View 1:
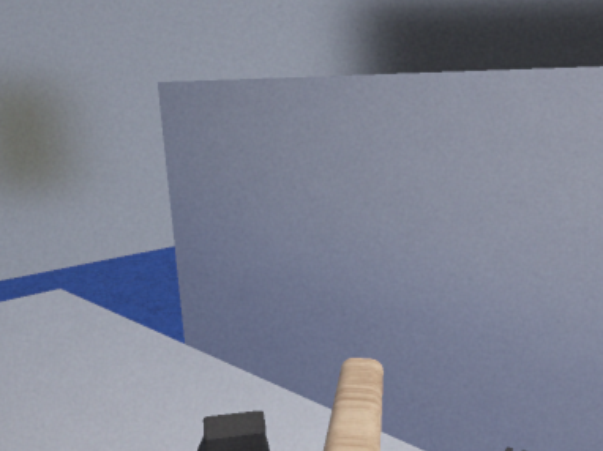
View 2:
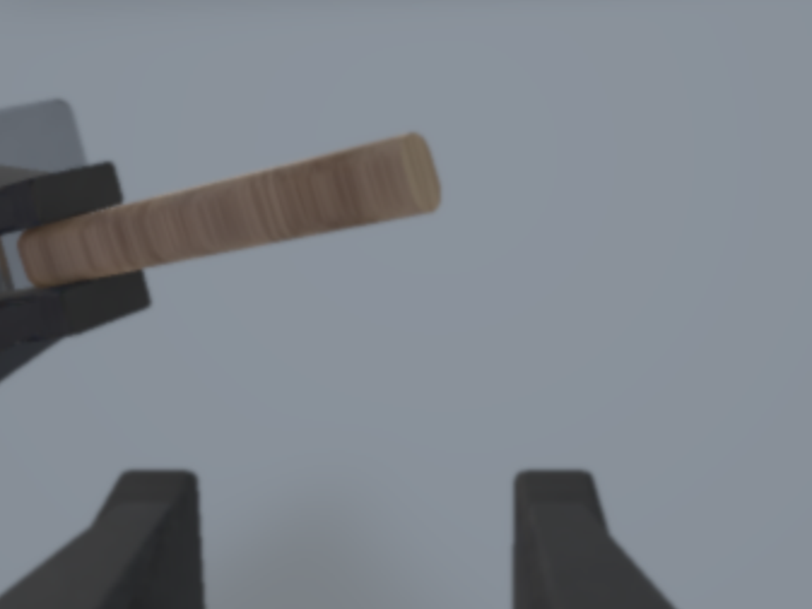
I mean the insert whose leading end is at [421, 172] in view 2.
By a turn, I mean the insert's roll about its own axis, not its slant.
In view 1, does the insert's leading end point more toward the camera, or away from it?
Away

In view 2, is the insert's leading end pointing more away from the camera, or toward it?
Toward

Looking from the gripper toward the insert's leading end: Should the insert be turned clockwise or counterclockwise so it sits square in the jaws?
Counterclockwise
